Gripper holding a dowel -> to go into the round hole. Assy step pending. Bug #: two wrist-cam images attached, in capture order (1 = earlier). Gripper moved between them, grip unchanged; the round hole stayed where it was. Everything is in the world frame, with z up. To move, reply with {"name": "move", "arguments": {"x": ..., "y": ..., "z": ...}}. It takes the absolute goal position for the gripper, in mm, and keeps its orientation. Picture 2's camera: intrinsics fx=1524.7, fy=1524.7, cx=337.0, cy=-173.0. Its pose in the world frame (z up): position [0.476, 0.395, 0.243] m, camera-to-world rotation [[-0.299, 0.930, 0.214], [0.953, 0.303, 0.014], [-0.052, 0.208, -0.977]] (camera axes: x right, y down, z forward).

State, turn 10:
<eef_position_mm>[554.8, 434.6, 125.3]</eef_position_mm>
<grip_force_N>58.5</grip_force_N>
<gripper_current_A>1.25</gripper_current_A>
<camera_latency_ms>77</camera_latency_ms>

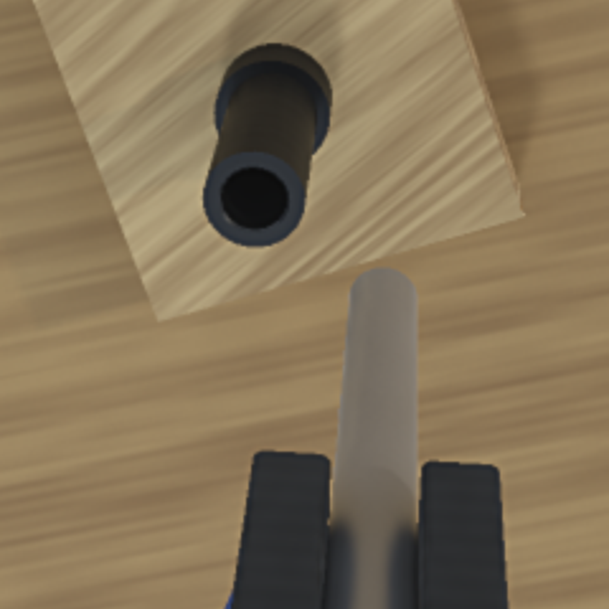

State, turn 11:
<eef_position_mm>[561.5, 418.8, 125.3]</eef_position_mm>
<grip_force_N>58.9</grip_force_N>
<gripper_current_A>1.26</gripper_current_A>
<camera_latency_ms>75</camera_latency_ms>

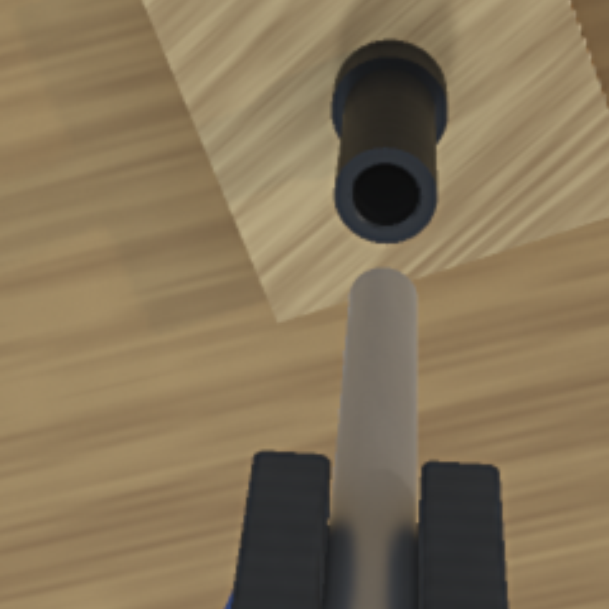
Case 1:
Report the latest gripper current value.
1.26 A

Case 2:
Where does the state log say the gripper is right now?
[561.5, 418.8, 125.3]

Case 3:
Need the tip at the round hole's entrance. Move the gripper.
{"name": "move", "arguments": {"x": 565.6, "y": 419.6, "z": 90.4}}
